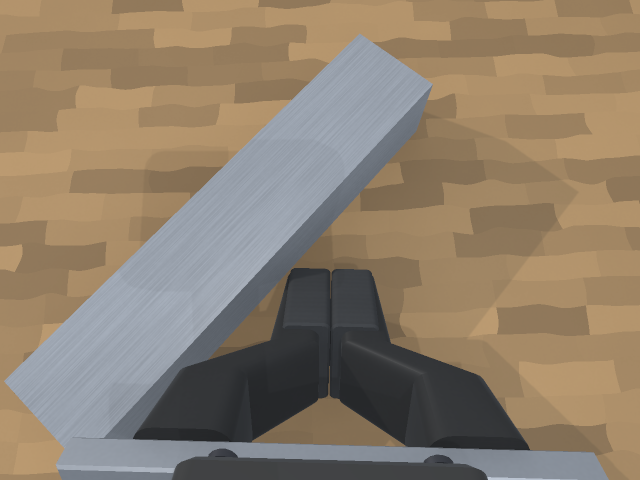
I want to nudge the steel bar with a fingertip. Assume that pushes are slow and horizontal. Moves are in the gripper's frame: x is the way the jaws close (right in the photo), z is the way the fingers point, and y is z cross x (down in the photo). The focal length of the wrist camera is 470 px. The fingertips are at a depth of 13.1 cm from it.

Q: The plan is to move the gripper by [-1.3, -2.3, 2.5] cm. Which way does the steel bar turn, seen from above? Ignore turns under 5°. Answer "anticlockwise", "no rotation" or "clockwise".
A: anticlockwise
